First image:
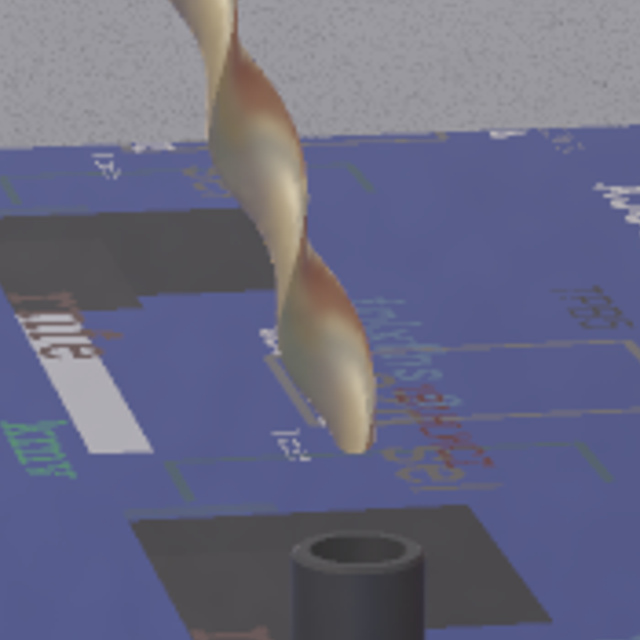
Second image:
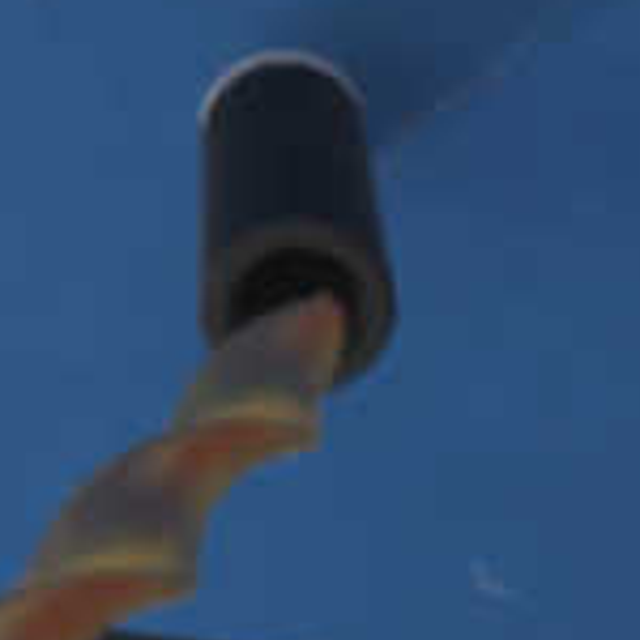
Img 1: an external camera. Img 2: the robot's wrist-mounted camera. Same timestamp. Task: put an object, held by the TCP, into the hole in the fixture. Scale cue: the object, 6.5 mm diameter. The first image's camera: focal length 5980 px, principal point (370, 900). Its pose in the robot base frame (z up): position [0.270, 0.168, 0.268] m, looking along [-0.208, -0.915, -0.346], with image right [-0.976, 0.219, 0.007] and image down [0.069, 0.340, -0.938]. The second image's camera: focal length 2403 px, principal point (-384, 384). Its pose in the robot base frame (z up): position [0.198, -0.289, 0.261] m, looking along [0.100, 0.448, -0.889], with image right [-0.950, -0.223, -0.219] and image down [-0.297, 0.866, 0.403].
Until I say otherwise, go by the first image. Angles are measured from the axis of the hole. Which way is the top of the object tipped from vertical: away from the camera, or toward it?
toward
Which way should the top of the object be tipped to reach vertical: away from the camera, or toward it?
away
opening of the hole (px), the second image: (296, 312)
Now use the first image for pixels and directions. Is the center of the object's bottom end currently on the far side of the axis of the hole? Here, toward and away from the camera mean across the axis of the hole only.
yes
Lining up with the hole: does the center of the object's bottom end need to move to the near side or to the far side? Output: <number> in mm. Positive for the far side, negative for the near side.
-1
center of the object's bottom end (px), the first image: (354, 436)
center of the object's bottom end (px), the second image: (308, 353)
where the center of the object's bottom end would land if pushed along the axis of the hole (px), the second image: (302, 291)
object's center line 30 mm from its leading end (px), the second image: (65, 616)
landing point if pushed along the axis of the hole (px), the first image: (353, 544)
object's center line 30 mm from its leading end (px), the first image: (227, 69)
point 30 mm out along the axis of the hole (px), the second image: (320, 587)
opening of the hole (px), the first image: (358, 549)
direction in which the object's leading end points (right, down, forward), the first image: [0.30, 0.83, 0.47]
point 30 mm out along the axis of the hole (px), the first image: (361, 148)
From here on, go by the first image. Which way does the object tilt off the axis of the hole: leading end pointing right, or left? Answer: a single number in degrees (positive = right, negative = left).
18
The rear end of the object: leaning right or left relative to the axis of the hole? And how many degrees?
left, 18°
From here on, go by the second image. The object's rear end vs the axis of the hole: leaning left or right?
left
